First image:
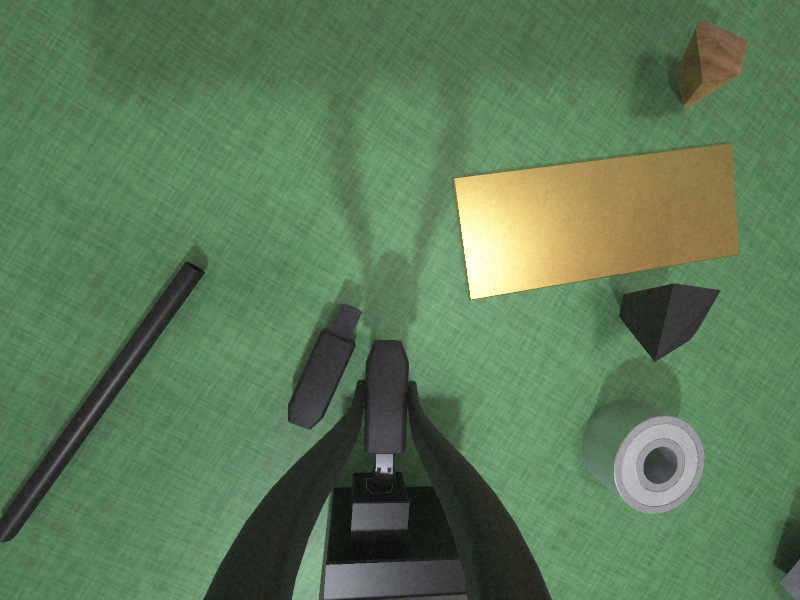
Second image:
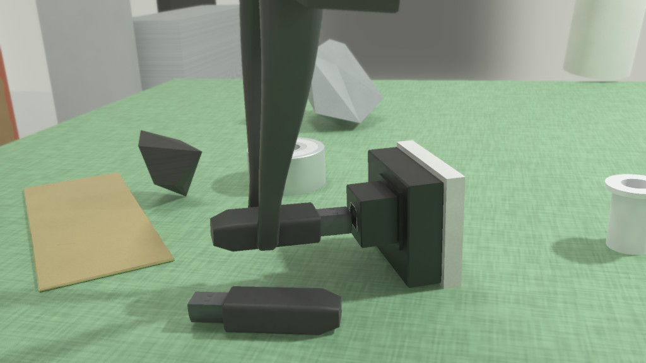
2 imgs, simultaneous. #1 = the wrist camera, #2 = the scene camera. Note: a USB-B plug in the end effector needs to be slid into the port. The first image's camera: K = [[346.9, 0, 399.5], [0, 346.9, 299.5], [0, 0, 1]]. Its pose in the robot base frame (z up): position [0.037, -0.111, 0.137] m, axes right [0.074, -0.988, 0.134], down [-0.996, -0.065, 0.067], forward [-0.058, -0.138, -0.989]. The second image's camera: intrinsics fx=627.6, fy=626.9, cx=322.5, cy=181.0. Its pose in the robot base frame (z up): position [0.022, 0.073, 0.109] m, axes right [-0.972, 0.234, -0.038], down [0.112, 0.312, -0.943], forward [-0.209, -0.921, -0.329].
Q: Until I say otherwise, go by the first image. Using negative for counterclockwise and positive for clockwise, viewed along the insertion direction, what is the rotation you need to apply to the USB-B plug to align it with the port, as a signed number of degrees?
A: -6°
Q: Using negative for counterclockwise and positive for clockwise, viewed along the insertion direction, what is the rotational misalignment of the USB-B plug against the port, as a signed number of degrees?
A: +6°
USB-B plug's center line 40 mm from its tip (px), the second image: (235, 229)
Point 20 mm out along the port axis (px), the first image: (383, 428)
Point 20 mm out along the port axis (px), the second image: (297, 222)
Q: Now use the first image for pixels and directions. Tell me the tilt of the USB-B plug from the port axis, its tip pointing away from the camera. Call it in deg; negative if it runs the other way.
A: +4
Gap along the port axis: 1.3 mm
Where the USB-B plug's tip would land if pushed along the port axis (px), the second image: (352, 218)
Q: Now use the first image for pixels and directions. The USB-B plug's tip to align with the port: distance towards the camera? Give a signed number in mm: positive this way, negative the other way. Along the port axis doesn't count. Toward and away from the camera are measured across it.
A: +1.9
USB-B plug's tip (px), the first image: (383, 479)
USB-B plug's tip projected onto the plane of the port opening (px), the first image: (383, 482)
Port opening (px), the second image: (353, 215)
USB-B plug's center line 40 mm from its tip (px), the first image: (387, 366)
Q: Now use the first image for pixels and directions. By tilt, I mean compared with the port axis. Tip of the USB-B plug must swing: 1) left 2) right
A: 1
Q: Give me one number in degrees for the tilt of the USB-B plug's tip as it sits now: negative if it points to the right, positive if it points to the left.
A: -2°
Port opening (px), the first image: (379, 485)
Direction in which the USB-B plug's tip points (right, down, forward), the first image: [-0.03, 0.99, 0.12]
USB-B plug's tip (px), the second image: (348, 218)
